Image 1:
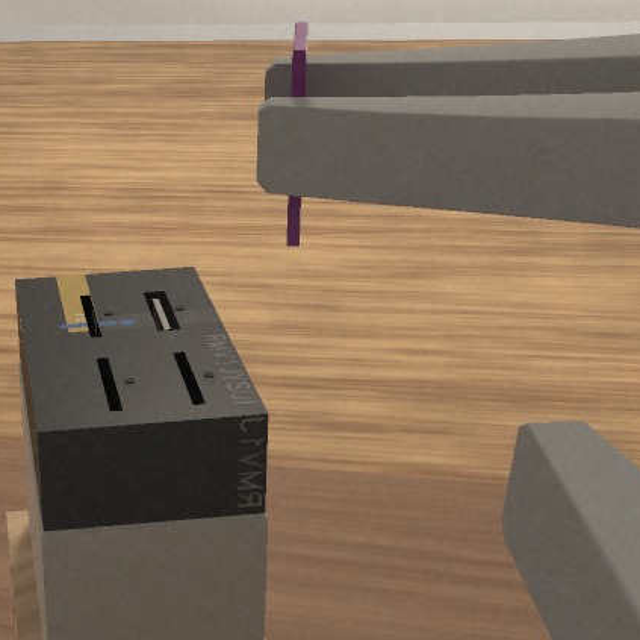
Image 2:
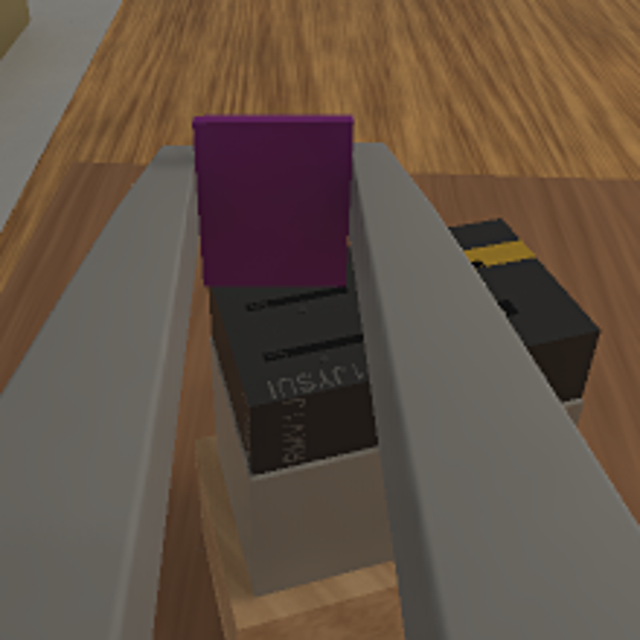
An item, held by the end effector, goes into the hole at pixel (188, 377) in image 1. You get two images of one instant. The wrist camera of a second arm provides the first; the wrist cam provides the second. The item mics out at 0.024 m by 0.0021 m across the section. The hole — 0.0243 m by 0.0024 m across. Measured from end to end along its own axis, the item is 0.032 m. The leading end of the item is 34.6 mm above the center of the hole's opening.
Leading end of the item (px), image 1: [294, 223]
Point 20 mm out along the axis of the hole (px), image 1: [188, 281]
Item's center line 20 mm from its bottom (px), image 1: [298, 109]
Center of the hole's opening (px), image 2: [318, 346]
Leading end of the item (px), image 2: [274, 282]
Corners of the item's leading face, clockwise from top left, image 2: [204, 279], [344, 278], [345, 286], [203, 287]
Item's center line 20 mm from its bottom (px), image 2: [273, 184]
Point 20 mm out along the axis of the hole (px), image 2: [320, 274]
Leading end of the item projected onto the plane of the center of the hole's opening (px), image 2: [275, 420]
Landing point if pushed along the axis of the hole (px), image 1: [287, 402]
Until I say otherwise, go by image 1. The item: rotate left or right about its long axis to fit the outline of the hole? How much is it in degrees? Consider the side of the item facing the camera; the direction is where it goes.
15° right
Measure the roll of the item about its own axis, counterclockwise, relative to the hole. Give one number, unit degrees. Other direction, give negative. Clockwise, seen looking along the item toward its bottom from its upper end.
-15
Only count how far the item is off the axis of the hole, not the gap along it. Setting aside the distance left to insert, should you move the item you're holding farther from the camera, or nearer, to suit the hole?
Farther
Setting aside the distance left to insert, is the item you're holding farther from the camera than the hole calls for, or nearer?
Nearer
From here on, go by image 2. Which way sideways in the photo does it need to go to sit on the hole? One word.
right
